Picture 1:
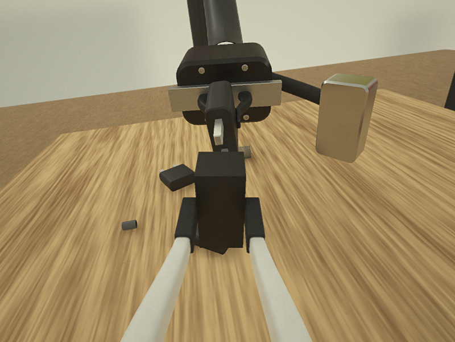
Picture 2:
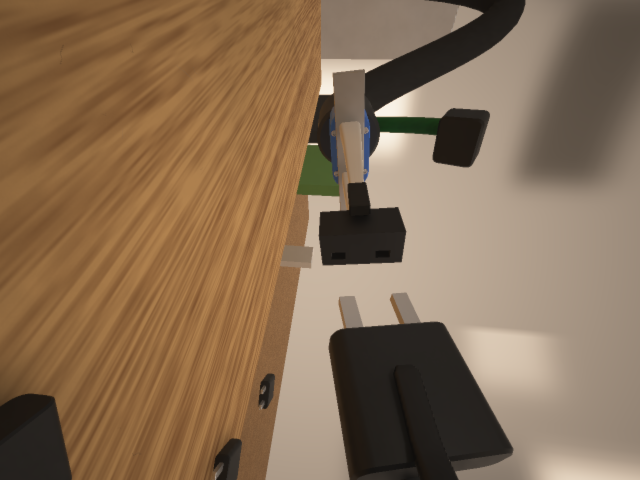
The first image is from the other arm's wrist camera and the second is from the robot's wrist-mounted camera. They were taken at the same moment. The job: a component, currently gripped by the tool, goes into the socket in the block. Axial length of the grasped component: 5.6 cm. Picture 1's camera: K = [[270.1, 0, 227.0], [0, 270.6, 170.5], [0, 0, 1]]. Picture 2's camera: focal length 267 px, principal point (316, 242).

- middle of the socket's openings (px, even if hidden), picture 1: (214, 188)
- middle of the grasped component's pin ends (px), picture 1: (221, 156)
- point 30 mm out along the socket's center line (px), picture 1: (216, 158)
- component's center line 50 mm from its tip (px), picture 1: (223, 112)
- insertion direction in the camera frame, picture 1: [0.00, 0.54, -0.84]
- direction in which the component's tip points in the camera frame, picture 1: [-0.02, 0.67, -0.75]
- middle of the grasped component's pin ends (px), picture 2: (372, 296)
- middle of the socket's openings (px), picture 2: (360, 255)
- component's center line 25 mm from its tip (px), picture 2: (392, 354)
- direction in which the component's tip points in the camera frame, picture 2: [-0.12, -0.63, 0.76]
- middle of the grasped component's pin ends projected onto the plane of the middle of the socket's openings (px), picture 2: (365, 250)
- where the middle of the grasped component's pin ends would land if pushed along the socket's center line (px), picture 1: (220, 184)

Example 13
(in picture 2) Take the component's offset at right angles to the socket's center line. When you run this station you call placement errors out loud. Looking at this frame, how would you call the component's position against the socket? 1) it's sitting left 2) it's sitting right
2

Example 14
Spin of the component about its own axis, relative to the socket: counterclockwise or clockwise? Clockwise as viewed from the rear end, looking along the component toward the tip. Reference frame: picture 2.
clockwise

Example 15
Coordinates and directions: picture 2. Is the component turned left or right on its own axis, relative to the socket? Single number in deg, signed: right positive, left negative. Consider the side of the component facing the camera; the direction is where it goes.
9

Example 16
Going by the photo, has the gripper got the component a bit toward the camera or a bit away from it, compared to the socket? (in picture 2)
A bit toward the camera, 2.8 mm.

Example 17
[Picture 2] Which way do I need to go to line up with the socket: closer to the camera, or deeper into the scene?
Deeper into the scene.

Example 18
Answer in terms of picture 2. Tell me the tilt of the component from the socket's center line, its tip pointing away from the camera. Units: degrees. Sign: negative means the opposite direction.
0

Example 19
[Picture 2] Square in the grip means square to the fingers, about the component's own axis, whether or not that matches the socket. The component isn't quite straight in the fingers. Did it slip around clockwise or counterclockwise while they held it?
It slipped around clockwise, 5 degrees.

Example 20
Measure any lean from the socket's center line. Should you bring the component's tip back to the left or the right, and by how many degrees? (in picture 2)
The right, 9°

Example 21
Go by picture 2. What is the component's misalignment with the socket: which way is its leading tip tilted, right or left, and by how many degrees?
Left, 9 degrees

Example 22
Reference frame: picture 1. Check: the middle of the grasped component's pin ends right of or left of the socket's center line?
right

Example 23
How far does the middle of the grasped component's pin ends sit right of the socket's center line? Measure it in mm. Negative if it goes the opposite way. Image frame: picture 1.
2.9
